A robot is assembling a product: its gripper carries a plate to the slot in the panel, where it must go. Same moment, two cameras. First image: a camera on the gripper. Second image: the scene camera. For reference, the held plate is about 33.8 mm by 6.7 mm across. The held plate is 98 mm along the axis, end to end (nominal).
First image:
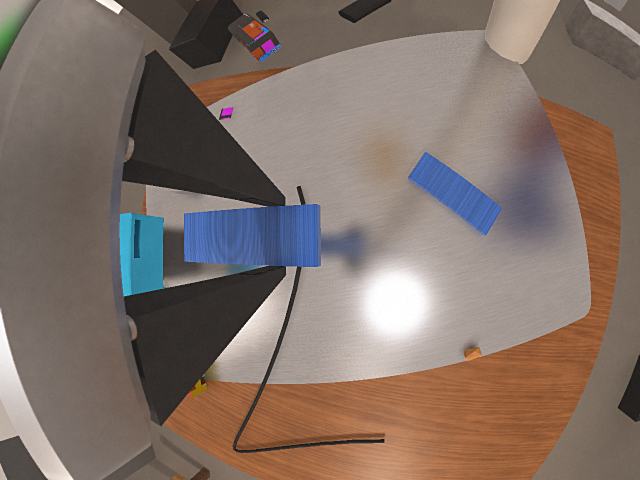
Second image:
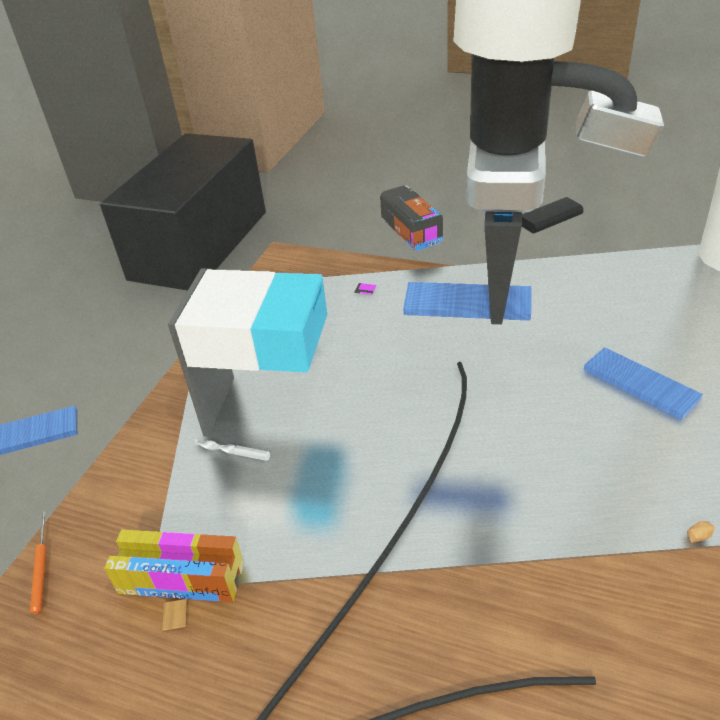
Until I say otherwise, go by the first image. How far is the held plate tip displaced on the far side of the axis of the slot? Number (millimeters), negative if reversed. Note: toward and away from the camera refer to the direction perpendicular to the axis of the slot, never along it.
-4.3
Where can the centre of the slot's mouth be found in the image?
(137, 238)
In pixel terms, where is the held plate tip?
(186, 237)
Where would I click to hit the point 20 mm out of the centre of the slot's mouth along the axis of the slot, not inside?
(149, 238)
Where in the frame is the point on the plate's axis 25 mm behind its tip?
(212, 237)
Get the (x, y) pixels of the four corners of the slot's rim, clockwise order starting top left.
(135, 219), (141, 220), (140, 258), (133, 258)
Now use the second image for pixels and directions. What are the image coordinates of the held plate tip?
(405, 298)
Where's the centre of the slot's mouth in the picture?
(318, 298)
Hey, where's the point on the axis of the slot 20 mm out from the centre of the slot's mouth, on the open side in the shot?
(341, 299)
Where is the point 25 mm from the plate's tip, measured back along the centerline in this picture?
(437, 299)
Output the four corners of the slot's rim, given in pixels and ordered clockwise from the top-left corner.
(322, 283), (323, 290), (314, 315), (313, 307)
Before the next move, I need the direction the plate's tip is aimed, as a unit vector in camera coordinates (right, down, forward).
[-0.98, -0.06, 0.18]
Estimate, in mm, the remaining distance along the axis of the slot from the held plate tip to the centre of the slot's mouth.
72.8 mm
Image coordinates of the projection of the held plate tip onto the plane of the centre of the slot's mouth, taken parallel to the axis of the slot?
(317, 294)
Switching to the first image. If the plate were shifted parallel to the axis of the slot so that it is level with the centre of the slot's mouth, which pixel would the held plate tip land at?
(133, 238)
